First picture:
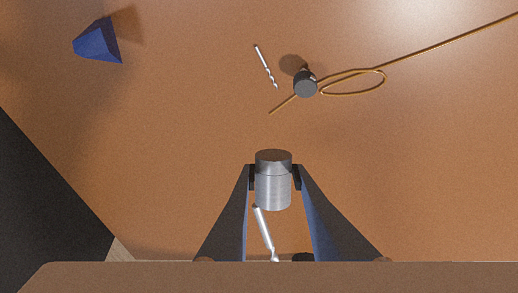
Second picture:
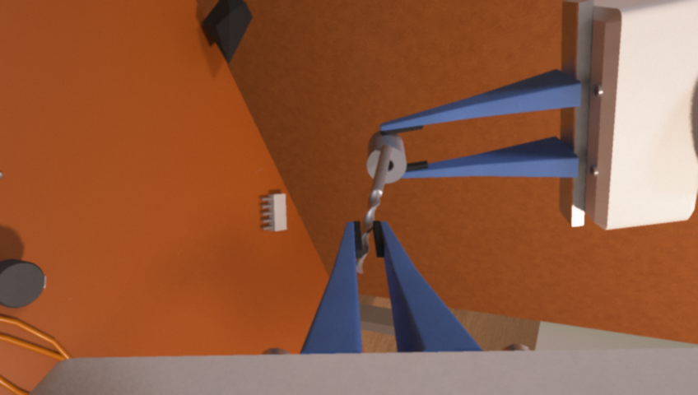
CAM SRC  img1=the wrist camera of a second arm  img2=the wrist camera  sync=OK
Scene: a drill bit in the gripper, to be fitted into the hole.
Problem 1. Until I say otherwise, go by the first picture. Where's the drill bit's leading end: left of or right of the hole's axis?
Left

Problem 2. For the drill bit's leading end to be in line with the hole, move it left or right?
Right

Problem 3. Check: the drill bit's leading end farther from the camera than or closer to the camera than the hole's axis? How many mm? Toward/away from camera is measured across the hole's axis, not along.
Closer, 1.5 mm

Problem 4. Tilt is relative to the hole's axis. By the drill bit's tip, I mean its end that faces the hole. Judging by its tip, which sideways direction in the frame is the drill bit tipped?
Left

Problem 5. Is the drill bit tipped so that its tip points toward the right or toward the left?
Its tip points toward the left.

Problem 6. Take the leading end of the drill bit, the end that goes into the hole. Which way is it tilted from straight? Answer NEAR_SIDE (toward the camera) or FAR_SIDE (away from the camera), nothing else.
NEAR_SIDE
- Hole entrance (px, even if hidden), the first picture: (272, 201)
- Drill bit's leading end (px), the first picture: (255, 204)
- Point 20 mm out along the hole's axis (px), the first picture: (271, 237)
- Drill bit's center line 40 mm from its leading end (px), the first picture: (274, 260)
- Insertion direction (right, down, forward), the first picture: [0.00, -0.95, -0.31]
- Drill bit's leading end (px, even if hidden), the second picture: (386, 148)
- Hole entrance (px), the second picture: (386, 165)
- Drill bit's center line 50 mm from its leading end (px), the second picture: (365, 236)
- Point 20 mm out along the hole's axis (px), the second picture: (387, 184)
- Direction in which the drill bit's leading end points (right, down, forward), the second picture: [0.21, -0.68, 0.71]
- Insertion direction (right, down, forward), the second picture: [0.06, -0.44, 0.89]
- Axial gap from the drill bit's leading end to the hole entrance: 0.7 mm
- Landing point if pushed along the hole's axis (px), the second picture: (386, 147)
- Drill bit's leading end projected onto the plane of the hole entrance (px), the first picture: (255, 203)

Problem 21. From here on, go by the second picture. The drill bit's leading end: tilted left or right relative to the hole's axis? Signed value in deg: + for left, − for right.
-10.4
